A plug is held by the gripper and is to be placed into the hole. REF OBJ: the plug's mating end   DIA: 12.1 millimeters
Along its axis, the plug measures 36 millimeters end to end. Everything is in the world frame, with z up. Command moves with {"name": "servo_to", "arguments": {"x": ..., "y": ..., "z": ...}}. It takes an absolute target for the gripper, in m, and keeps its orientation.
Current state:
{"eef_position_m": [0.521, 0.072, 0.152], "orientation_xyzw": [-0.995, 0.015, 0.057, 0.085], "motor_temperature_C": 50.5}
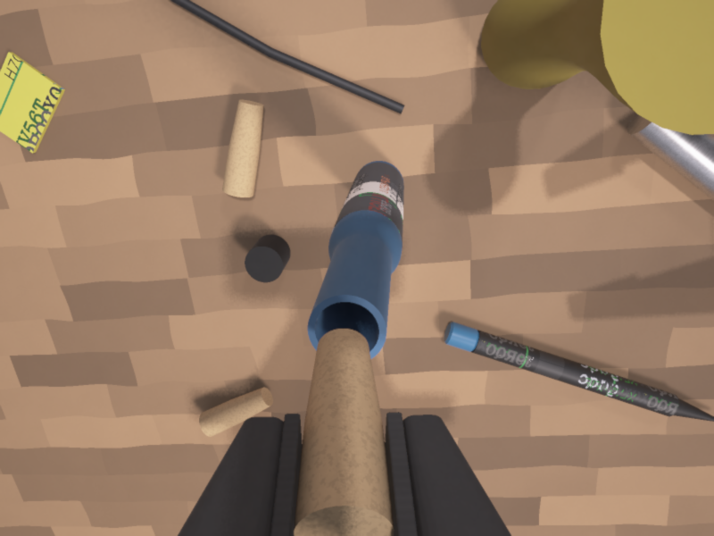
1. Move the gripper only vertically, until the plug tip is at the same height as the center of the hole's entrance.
{"name": "servo_to", "arguments": {"x": 0.521, "y": 0.072, "z": 0.145}}
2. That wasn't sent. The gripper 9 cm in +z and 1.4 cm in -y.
{"name": "servo_to", "arguments": {"x": 0.521, "y": 0.058, "z": 0.242}}
